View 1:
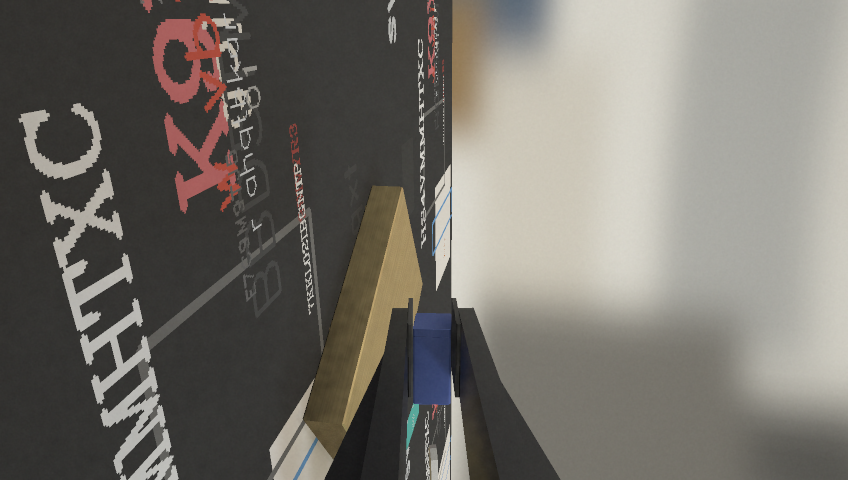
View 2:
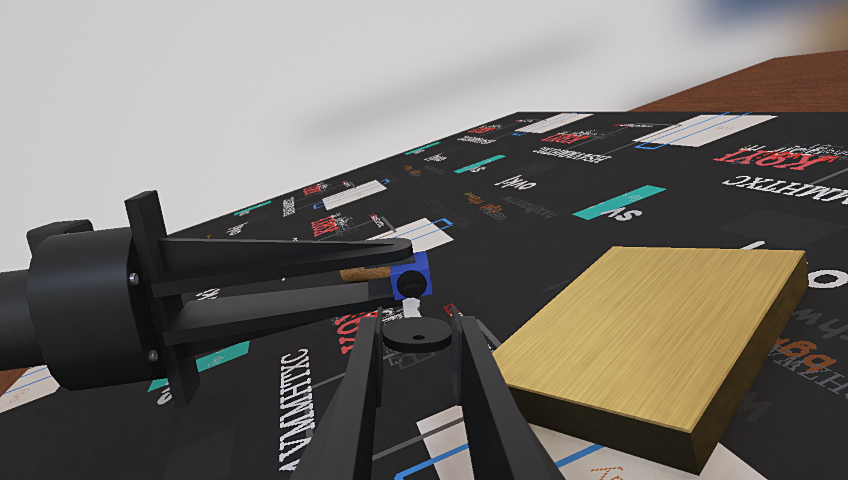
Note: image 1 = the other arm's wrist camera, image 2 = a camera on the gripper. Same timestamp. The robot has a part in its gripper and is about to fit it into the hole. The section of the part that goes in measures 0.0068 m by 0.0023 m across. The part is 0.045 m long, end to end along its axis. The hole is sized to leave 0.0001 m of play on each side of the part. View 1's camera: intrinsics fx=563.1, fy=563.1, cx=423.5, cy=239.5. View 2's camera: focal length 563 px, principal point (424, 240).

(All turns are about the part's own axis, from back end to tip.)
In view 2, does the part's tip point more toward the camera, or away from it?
away

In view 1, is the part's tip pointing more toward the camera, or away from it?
toward
